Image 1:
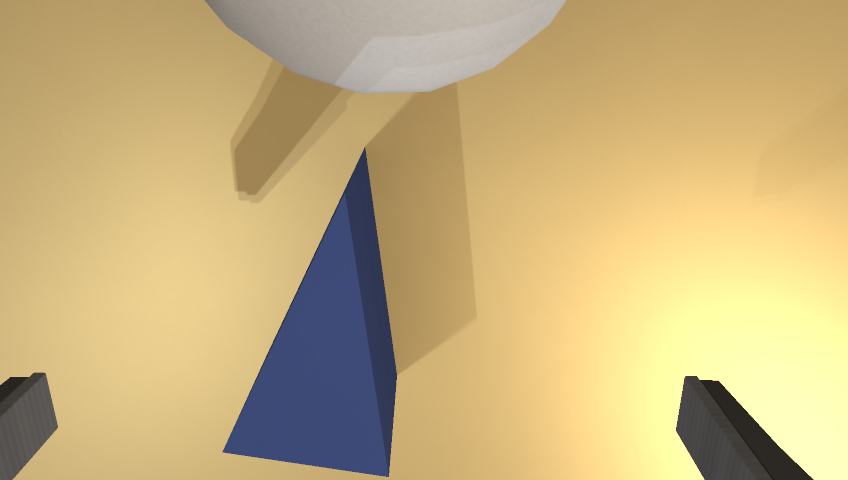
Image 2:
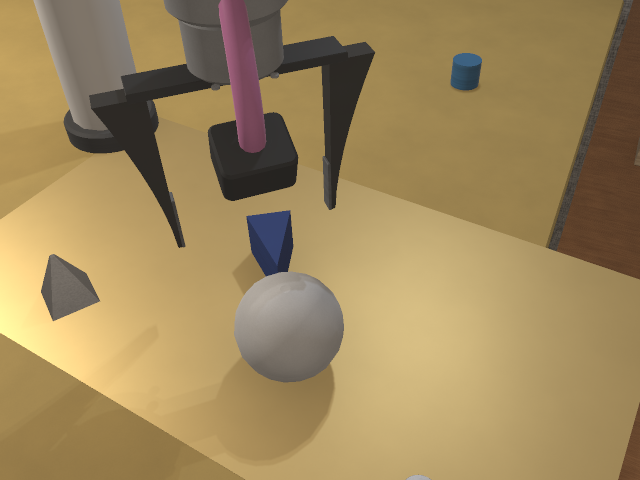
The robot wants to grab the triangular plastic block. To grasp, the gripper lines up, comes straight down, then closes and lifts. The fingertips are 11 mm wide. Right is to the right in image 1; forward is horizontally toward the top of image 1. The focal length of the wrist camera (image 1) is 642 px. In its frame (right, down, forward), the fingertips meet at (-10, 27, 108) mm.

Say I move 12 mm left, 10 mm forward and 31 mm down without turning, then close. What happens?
It's held firmly, and lifts cleanly.

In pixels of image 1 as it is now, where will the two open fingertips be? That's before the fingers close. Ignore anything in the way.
(65, 270) and (571, 273)

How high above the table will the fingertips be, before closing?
21 mm

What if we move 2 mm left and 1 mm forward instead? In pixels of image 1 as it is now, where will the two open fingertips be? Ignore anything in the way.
(38, 394) and (665, 397)
